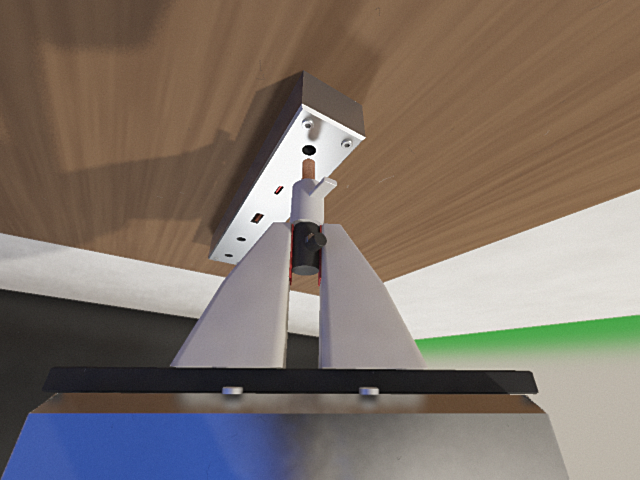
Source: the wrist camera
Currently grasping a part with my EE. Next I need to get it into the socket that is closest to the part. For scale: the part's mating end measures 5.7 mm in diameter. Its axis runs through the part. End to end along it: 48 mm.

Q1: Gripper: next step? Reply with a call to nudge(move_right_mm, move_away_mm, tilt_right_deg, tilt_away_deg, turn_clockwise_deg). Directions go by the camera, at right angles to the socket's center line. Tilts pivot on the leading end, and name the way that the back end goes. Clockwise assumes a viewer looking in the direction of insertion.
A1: nudge(0.0, -0.1, 0, 0, 0)

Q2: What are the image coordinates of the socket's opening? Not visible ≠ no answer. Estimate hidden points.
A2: (309, 150)

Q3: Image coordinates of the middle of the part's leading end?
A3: (308, 162)

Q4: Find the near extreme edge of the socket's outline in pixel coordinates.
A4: (309, 144)

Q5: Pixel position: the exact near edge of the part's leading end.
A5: (308, 157)

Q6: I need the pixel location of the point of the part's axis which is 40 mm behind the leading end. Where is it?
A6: (306, 249)

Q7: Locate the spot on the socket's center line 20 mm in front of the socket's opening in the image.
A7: (307, 187)

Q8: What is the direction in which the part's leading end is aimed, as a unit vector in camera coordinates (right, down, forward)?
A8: [0.00, -0.88, 0.47]

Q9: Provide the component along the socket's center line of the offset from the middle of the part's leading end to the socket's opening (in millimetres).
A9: 7 mm

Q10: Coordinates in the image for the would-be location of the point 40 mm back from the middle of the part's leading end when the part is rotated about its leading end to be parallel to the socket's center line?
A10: (306, 249)

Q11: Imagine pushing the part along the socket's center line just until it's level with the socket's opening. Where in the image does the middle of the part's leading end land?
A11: (309, 150)
